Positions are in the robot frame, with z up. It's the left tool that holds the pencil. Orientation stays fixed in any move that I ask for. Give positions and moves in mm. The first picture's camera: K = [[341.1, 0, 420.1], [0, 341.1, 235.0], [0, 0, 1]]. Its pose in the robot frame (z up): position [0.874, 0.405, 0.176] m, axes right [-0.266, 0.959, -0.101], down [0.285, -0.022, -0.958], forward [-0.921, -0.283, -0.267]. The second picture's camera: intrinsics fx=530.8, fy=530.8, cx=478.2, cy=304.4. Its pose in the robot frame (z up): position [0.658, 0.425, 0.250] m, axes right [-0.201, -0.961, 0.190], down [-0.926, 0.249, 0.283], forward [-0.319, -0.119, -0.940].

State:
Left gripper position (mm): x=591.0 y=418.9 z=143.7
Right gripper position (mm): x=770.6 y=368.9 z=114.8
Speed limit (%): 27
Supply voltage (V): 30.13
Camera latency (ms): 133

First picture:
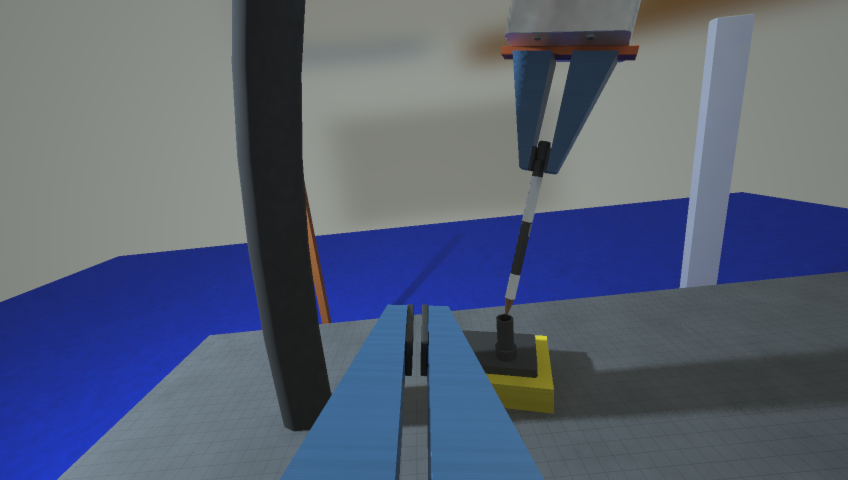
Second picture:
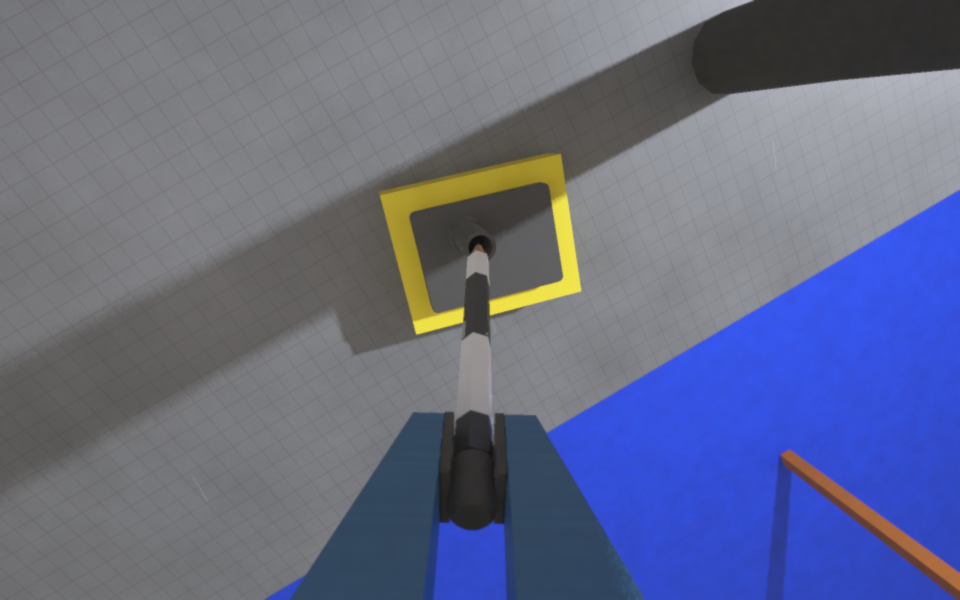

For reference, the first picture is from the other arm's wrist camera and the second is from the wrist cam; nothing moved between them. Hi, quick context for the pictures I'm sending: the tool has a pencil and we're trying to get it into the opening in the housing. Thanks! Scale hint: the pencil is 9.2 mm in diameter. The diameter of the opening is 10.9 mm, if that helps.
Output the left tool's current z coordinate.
143.7 mm
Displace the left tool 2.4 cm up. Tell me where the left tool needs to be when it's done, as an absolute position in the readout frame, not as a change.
x=591.0 y=418.9 z=167.7
